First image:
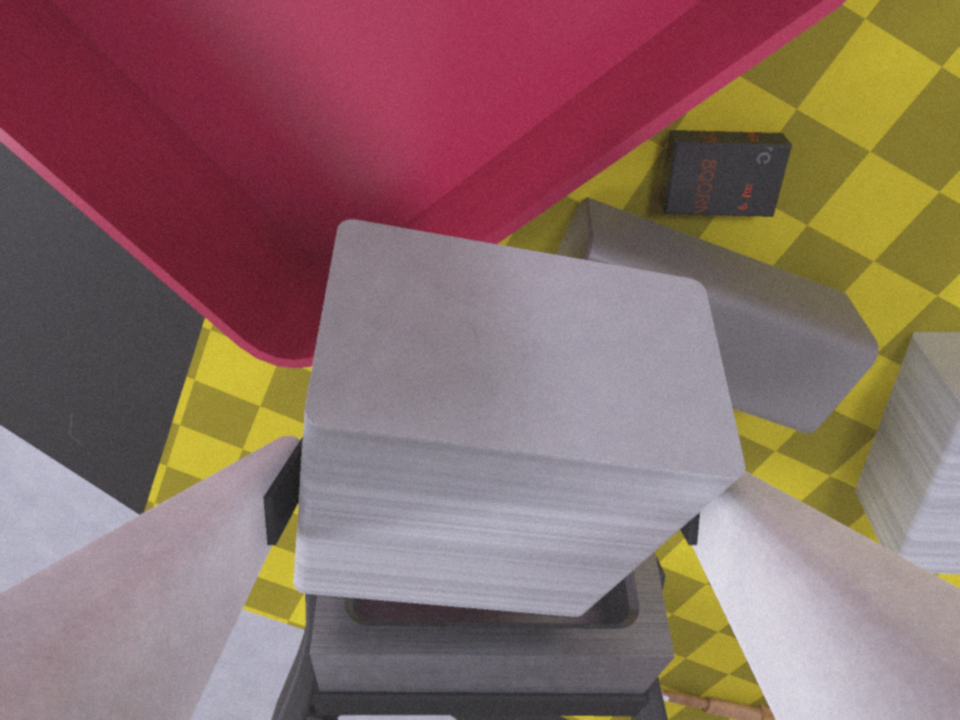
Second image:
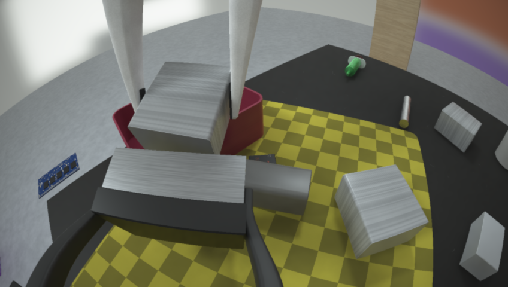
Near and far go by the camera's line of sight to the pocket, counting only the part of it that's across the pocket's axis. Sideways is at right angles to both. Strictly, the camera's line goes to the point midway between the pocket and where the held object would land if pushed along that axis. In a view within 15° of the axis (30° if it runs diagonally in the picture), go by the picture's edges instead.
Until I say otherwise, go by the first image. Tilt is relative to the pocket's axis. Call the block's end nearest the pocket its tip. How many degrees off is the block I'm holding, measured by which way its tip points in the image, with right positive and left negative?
-8°
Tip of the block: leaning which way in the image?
Left
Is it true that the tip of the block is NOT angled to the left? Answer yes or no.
no
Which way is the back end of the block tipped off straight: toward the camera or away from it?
The back end is tipped toward the camera.
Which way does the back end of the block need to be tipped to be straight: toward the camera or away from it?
The back end needs to be tipped away from the camera.
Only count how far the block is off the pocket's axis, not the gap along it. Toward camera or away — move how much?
7 mm away from the camera.
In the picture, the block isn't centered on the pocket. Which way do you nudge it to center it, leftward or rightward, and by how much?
Rightward, 10 mm
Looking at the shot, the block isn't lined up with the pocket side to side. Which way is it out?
Left
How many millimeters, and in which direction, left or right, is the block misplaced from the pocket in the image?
10 mm, left
